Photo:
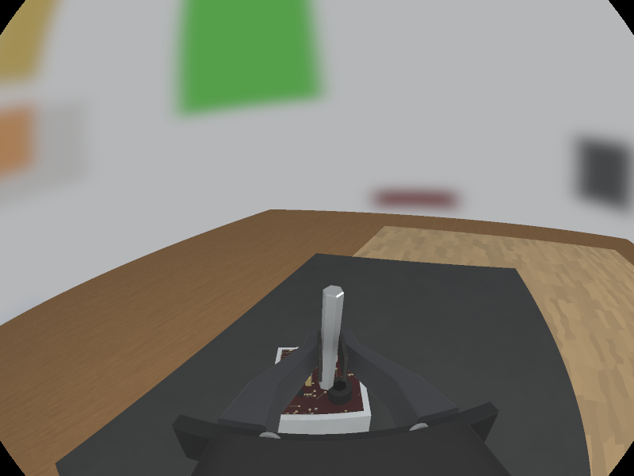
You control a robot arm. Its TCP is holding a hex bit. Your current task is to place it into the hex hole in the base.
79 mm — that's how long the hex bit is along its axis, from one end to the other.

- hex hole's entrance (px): (339, 385)
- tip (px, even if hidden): (325, 384)
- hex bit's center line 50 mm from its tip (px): (330, 335)
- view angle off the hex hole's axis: 35°
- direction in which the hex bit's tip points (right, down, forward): [-0.02, 0.92, 0.40]
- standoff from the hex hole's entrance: 1.0 mm
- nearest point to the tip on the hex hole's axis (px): (339, 384)
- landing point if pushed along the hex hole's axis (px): (326, 385)
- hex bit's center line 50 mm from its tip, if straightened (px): (318, 329)
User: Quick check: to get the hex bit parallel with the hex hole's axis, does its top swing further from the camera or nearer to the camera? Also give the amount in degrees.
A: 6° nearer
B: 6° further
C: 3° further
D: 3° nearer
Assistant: B
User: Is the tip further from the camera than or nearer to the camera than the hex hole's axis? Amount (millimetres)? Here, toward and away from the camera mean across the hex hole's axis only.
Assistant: further, 1.2 mm
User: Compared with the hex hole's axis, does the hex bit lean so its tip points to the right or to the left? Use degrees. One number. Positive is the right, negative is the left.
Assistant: -6
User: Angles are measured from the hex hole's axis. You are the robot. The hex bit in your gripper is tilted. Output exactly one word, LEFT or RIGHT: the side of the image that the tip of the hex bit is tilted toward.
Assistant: LEFT
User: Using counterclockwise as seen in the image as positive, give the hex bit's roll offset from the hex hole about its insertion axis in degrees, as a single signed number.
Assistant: 14
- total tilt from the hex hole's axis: 8°
